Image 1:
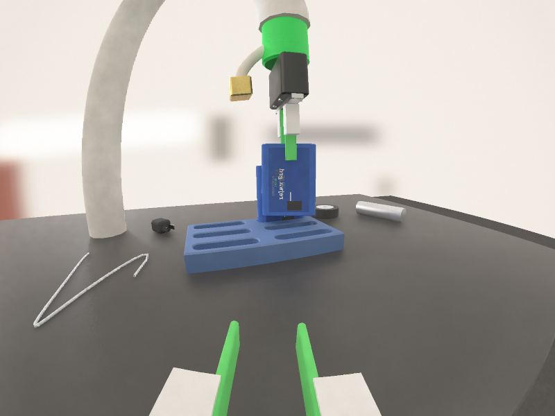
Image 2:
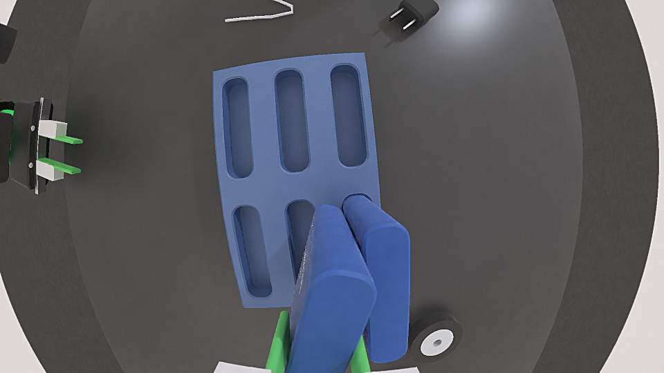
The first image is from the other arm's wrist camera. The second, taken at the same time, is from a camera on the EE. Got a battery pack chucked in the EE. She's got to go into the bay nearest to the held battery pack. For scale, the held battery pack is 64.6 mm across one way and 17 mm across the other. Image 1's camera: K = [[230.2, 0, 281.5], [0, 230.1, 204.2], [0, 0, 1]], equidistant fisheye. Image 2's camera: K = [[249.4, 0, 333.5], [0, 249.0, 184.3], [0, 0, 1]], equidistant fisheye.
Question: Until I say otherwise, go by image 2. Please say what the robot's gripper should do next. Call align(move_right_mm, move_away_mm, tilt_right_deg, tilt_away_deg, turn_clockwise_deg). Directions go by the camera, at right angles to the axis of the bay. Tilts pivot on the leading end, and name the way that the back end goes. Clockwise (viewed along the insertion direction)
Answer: align(-7.8, 1.8, -1, -1, -20)
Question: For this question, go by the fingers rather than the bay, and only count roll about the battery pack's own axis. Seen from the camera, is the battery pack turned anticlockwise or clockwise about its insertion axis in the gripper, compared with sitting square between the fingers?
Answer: Clockwise
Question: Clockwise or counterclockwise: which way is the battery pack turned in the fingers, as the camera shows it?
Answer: clockwise
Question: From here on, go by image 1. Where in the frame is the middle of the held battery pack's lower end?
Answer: [288, 214]
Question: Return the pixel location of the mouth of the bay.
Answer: [291, 225]
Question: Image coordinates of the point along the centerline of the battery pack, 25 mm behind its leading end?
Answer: [288, 194]
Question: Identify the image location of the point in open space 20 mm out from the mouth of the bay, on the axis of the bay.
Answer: [291, 208]
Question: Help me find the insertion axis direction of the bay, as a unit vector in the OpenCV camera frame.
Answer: [0.02, 0.98, 0.19]
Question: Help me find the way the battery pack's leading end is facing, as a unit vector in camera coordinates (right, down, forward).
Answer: [0.00, 0.98, 0.18]
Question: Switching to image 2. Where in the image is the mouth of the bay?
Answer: [305, 251]
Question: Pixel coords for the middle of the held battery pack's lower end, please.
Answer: [317, 256]
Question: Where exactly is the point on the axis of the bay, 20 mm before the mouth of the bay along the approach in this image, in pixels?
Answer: [303, 264]
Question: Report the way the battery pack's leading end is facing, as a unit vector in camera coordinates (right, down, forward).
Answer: [-0.06, -0.10, 0.99]
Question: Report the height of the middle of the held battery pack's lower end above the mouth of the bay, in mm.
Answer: 11.2 mm
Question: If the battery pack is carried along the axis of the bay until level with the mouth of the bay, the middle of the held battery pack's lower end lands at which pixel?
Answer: [317, 250]
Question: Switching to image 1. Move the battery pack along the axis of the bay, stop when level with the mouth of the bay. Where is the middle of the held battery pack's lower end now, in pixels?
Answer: [288, 223]
